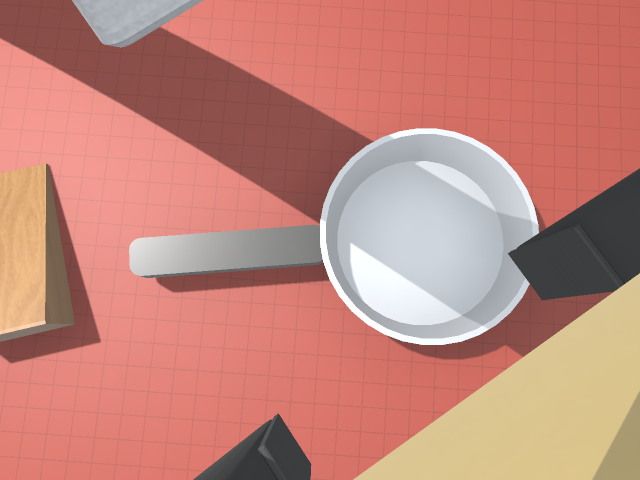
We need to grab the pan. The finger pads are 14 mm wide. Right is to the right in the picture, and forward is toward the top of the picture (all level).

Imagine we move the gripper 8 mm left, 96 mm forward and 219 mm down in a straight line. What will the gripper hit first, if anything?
The pan
